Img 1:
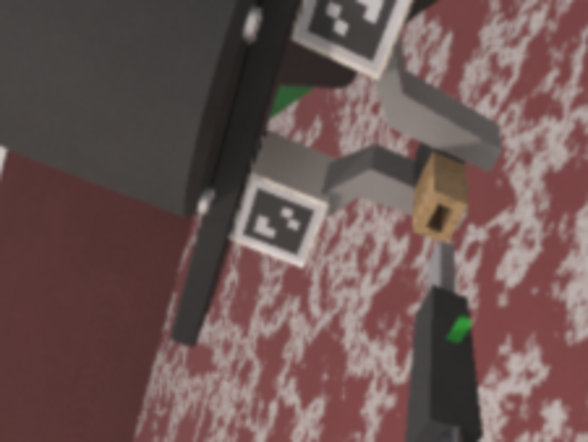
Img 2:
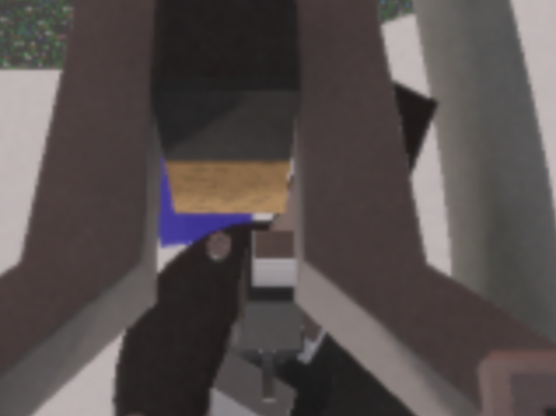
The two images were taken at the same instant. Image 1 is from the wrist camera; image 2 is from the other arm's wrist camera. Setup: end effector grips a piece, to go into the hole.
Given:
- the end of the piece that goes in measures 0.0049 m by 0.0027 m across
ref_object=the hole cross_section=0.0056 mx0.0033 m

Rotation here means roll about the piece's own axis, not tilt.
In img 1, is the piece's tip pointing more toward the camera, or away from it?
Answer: away
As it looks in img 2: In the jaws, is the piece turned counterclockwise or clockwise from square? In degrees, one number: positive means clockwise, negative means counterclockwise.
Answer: -26.7
